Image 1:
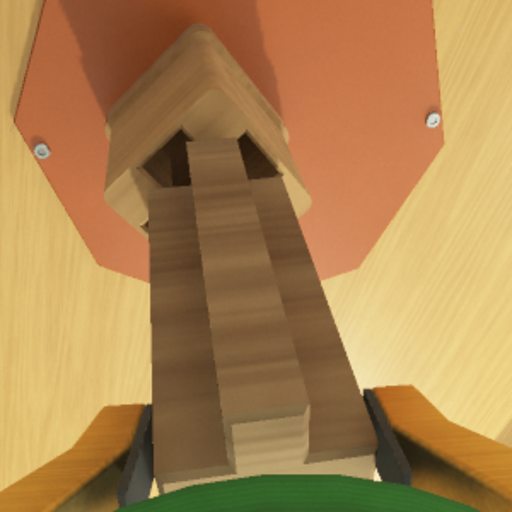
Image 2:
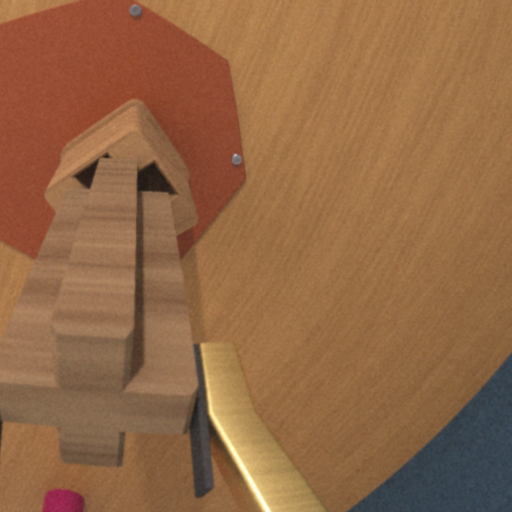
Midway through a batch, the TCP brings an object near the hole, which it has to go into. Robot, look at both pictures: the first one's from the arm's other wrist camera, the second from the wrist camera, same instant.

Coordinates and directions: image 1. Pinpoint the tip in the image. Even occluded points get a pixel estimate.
(217, 203)
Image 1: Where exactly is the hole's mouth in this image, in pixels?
(210, 200)
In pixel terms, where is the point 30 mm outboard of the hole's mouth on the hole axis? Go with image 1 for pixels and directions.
(220, 253)
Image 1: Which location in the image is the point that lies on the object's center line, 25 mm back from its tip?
(226, 249)
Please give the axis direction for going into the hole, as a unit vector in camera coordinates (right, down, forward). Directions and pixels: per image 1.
[-0.15, -0.68, 0.72]
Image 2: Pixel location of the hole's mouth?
(121, 206)
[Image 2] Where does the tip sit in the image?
(117, 205)
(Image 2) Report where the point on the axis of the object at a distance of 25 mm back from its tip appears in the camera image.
(113, 233)
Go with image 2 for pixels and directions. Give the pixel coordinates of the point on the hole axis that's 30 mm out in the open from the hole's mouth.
(118, 243)
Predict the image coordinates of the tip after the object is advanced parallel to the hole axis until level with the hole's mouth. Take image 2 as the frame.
(117, 205)
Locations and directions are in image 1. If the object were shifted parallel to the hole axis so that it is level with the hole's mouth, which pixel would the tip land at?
(217, 202)
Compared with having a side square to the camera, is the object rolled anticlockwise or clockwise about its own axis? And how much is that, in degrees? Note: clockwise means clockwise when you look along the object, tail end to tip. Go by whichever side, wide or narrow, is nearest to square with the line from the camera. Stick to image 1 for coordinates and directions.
5 degrees clockwise
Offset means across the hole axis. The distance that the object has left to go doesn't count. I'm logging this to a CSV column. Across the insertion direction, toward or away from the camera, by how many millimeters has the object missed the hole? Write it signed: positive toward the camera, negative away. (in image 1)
-0.8
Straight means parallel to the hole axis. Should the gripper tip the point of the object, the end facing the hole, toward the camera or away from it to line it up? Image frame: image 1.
Away from it
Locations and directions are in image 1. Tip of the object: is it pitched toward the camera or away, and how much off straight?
Toward, 2°
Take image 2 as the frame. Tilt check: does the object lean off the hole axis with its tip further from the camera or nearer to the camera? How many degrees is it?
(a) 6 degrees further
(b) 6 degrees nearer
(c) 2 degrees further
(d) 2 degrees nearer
c
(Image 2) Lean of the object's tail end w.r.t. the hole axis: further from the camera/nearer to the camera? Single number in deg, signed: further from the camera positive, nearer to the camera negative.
-2
